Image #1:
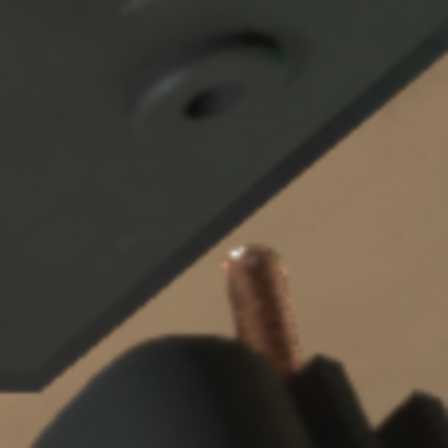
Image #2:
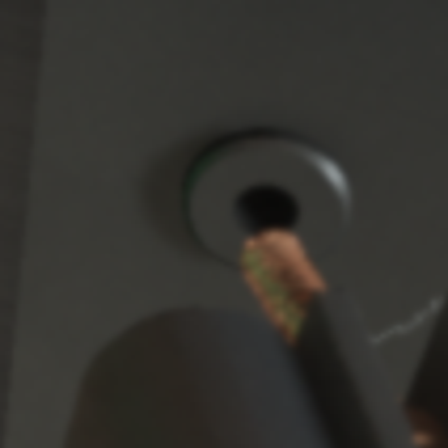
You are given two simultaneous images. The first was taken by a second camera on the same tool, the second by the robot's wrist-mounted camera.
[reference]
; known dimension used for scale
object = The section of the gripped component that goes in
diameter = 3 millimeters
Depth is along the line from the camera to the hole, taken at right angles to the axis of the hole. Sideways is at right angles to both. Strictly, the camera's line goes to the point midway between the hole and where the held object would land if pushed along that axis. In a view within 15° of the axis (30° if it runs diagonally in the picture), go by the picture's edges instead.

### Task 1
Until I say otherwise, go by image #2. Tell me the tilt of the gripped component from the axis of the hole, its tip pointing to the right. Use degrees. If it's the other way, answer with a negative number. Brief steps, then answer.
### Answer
Tip at [269, 256]
10 mm back along its center line: [343, 373]
If it were straight, that would be at [271, 373]
The difference has a component of 72.1 px to the right
At about 23.32 px/mm, that's 72.1 / 23.32 = 3.1 mm
Its rear end leans asin(3.1 / 10) = 18° that way, so its tip points to the left
Final answer: -18
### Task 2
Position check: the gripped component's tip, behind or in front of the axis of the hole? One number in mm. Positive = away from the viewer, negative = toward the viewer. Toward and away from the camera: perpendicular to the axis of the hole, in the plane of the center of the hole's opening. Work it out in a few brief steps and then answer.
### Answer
Image #2: tip at [269, 256], hole at [265, 211]
Image #1: tip at [251, 260], hole at [213, 101]
Let g be the gap along the axis, d the offset away from image #2's camera, and s the offset to the right in image #2
s ≈ 0.1 mm
In image #2 it looks 2.2 mm out along the axis: 0.53 g + 0.85 d = 2.2
In image #1 it looks 8.2 mm out along the axis: 0.9 g - 0.31 d - 0.3 s = 8.2
Solving: g = 8.3 mm, d = -2.6 mm
Final answer: -2.6
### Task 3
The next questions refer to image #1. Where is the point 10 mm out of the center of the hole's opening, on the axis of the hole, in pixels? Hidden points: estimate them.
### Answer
[295, 262]
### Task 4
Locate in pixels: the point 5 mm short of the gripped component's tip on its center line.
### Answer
[267, 341]
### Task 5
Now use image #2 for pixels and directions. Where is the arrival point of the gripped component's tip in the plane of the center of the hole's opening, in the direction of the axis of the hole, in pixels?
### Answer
[268, 169]
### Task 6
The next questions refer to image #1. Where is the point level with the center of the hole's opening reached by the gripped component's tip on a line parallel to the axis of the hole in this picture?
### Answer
[185, 128]
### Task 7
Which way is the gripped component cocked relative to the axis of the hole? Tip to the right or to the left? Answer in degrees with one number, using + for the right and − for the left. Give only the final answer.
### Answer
12
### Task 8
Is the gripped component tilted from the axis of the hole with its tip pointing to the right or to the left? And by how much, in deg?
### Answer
Right, 12°
